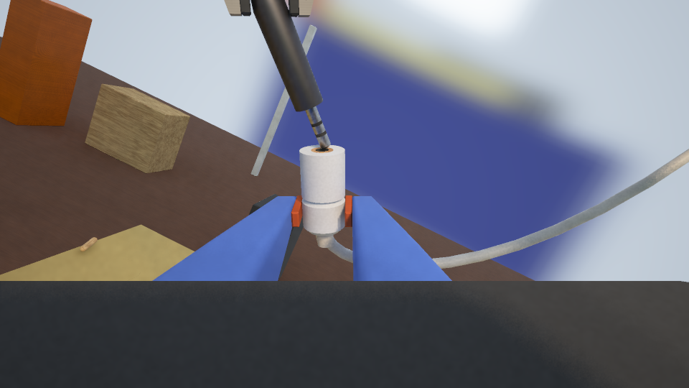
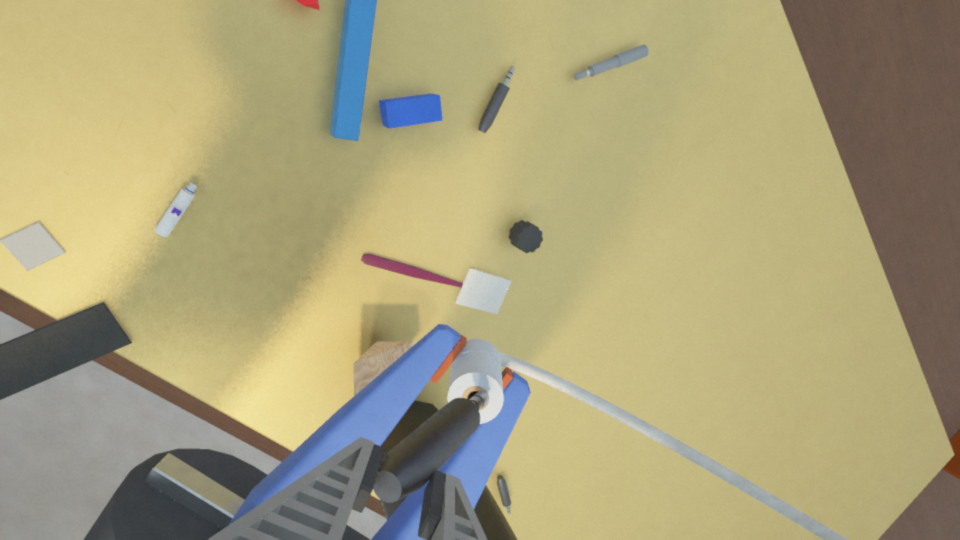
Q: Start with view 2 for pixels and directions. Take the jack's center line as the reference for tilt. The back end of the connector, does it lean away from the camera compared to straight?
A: No
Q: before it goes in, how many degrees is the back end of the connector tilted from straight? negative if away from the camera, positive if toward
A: +5°
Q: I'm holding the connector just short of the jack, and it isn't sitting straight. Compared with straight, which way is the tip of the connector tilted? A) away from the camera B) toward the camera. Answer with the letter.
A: A
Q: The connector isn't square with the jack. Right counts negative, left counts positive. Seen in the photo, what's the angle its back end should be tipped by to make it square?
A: -20°
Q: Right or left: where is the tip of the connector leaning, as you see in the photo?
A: right
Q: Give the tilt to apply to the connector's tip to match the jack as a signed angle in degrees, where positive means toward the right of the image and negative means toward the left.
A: -20°
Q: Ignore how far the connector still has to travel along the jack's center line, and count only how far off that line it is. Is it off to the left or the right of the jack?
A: right
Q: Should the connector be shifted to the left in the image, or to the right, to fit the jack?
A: It should be shifted to the left.
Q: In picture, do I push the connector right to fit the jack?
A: No
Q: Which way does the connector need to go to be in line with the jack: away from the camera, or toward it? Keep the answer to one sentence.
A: It needs to go away from the camera.
